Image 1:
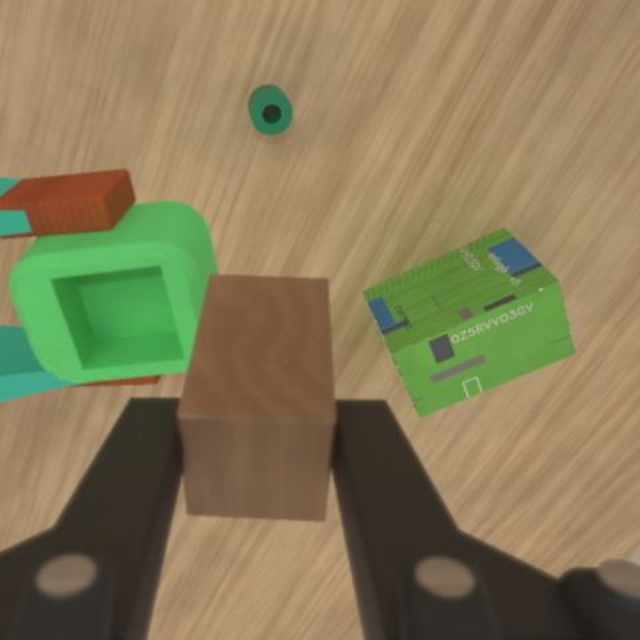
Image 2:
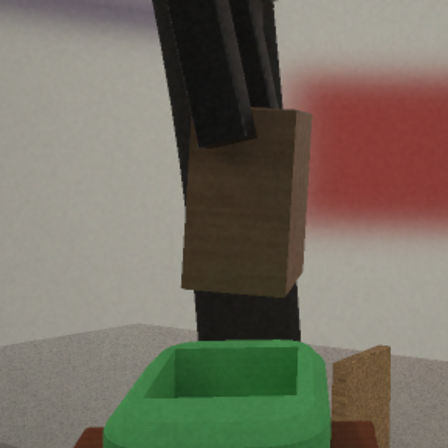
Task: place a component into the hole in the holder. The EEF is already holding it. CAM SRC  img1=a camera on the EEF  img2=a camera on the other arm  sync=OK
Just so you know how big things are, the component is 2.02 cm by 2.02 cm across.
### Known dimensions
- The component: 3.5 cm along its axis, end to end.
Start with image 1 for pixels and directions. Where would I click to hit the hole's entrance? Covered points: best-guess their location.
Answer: x=119, y=320
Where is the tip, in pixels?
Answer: x=268, y=323
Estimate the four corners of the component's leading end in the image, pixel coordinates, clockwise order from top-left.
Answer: x=212, y=274, x=325, y=279, x=318, y=367, x=216, y=362
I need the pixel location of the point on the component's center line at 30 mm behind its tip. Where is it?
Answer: x=258, y=444
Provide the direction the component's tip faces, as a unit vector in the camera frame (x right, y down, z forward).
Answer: [0.05, -0.59, 0.81]
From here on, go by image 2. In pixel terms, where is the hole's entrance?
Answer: x=229, y=369
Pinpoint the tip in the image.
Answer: x=246, y=281
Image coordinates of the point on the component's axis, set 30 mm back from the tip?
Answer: x=255, y=134
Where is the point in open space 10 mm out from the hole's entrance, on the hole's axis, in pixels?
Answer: x=230, y=304
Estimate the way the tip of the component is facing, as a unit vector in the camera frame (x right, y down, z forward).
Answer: [-0.06, 1.00, -0.01]
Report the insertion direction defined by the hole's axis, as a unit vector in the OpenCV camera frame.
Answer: [0.00, 1.00, -0.05]
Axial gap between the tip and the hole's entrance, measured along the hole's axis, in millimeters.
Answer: 7 mm
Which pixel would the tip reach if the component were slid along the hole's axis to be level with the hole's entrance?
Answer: x=245, y=318
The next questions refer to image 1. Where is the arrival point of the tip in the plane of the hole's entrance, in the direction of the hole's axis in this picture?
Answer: x=268, y=302
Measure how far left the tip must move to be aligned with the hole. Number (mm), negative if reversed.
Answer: +27
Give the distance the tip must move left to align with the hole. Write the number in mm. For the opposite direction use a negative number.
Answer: +27
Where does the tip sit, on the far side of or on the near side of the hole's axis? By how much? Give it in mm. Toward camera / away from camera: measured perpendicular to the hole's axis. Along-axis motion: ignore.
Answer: Near side, 11 mm
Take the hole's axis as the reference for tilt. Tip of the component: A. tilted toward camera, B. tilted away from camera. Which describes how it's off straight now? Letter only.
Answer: A
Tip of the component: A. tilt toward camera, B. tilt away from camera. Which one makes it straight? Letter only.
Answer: B
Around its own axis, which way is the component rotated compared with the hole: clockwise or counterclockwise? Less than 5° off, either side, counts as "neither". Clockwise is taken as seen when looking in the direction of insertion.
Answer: Clockwise
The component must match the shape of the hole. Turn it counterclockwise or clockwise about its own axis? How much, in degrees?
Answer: Counterclockwise, 9°
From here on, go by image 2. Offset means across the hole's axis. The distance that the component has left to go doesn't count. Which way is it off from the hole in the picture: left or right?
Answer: Right
